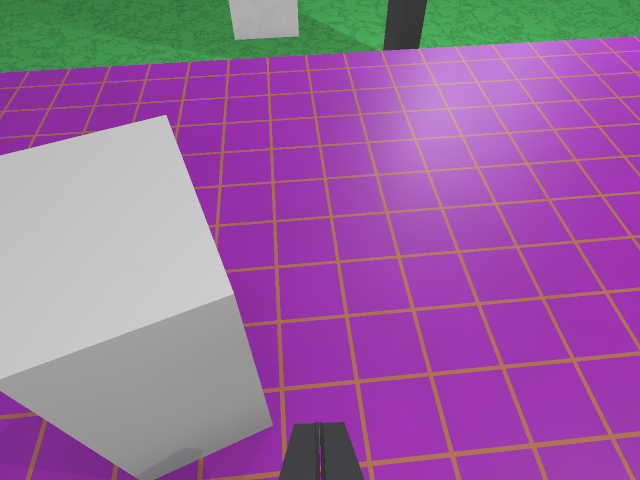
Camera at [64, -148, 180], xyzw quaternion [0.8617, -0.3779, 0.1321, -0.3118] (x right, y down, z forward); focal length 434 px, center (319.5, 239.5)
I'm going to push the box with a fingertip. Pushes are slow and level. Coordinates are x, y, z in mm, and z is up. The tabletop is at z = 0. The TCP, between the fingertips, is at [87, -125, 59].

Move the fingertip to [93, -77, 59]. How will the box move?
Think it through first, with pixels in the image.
The push goes from [319, 439] to [222, 315].
In the image, it goes mostly up.
The center of mass is at [155, 309]. Projected to the push's height, it's at [145, 293].
The push's line passes right of the center of mass.
Pushing up, right of the center of mass, turns it counterclockwise.
Answer: It slides, and turns counterclockwise by about 10° (seen from above).

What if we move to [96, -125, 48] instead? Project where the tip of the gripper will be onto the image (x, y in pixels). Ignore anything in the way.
[340, 425]

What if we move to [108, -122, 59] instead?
[360, 371]

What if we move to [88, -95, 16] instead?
[262, 411]

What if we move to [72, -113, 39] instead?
[256, 466]
